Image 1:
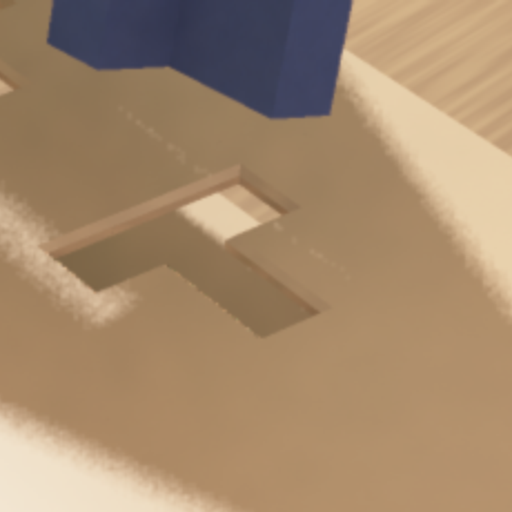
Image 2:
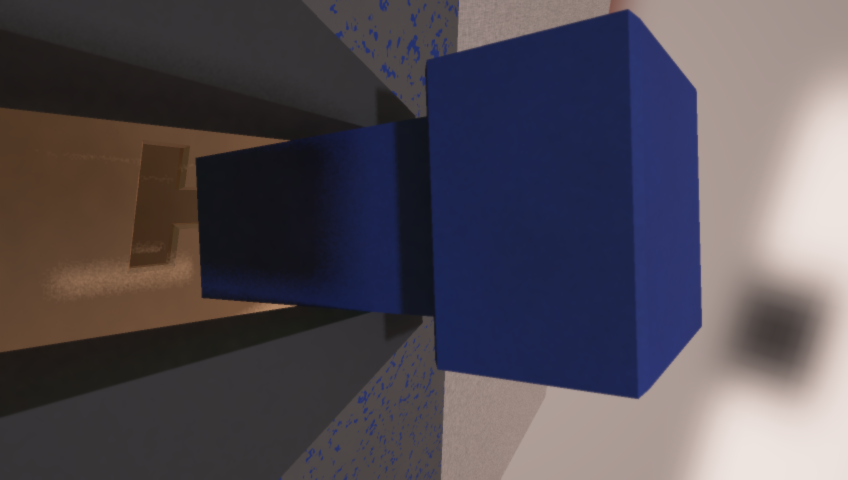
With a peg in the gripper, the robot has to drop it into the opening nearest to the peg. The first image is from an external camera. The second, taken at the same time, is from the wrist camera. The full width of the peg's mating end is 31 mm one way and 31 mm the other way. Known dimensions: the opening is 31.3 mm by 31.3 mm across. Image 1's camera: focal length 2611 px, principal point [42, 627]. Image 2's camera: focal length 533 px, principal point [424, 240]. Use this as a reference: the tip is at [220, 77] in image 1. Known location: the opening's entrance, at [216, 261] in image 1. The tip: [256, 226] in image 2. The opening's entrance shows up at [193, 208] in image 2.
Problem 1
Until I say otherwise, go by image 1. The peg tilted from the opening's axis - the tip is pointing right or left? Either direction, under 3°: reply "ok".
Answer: Left

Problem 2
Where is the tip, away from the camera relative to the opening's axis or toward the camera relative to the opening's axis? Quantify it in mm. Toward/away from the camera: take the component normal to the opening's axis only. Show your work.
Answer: Image 1: tip at [220, 77], opening at [216, 261]
Image 2: tip at [256, 226], opening at [193, 208]
Let g be the gap along the axis, d the offset away from image 1's camera, and s the offset to the right in image 1
s ≈ -0.1 mm
In image 1 it looks 22.4 mm out along the axis: 0.83 g + 0.56 d = 22.4
In image 2 it looks 14.8 mm out along the axis: 0.65 g - 0.71 d + 0.28 s = 14.8
Solving: g = 25.4 mm, d = 2.4 mm
=> 2.4 mm away

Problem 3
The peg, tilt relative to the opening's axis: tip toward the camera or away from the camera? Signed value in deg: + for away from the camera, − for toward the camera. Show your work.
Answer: If it were straight, the peg would be seen about 60° from end-on
It's seen about 75° from end-on
Its tail end leans 75 - 60 = 15° away from the camera, so its tip points toward the camera
=> -15

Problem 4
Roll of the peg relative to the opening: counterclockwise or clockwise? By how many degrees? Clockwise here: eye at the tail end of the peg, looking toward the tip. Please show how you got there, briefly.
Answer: Across its tip, its midline runs from [120, 82] to [315, 71]
Matched to the opening, that would run from [120, 82] to [315, 71]
So it's rolled about 0°
=> 0°

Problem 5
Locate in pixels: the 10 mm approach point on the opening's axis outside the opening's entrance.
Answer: [218, 195]

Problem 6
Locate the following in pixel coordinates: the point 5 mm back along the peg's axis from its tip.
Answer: [227, 37]

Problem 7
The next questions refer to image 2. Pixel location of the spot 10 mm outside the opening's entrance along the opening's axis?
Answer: [218, 216]

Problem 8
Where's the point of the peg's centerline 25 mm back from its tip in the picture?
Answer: [330, 223]

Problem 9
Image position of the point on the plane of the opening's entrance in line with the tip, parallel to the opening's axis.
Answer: [187, 203]

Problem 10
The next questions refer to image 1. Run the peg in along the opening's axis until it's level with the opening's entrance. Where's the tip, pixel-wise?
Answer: [215, 251]
